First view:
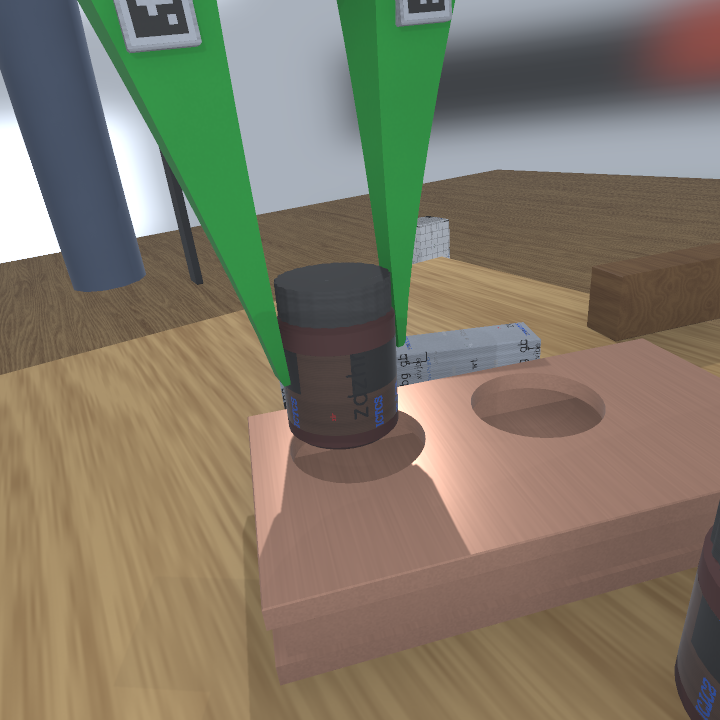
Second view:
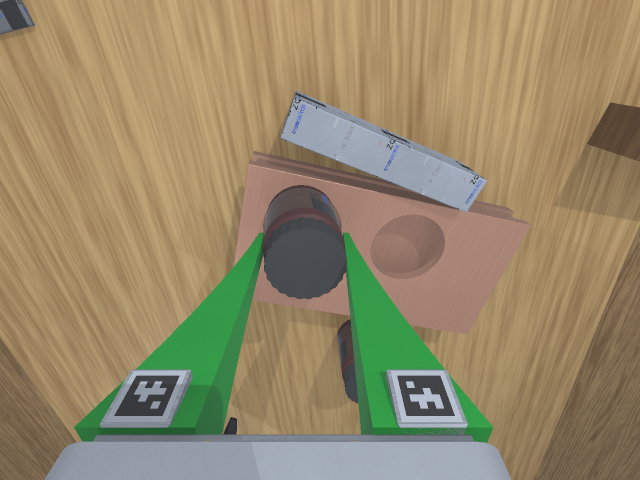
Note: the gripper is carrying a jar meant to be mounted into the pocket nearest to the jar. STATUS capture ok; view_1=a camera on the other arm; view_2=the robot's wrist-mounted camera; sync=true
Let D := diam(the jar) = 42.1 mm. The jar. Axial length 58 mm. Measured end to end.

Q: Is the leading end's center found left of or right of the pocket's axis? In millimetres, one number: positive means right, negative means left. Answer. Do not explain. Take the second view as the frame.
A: -1
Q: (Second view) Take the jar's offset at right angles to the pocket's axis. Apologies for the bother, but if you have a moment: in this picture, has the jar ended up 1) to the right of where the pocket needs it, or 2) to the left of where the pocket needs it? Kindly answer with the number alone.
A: 2
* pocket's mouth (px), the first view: (357, 440)
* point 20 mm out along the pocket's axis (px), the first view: (352, 393)
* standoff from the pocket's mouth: 3 mm
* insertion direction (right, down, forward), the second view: [-0.04, -0.48, 0.87]
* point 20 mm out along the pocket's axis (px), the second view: (302, 243)
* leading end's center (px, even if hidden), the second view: (301, 216)
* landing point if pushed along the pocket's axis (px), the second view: (301, 214)
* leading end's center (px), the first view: (344, 422)
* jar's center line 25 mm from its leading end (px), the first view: (339, 363)
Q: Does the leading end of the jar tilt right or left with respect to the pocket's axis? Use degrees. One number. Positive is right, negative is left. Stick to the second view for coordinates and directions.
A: -3
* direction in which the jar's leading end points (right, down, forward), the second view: [-0.09, -0.47, 0.88]
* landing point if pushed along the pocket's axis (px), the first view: (344, 428)
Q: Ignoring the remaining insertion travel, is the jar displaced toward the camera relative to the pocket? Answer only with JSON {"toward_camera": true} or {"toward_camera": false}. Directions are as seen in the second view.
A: {"toward_camera": true}
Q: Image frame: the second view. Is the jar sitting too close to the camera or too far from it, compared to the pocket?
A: Too close
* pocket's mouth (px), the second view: (302, 228)
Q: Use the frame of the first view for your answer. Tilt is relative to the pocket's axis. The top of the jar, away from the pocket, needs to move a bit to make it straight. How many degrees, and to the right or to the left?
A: 2° to the left
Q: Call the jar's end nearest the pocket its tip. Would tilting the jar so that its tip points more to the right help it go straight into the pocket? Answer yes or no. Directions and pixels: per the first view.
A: yes
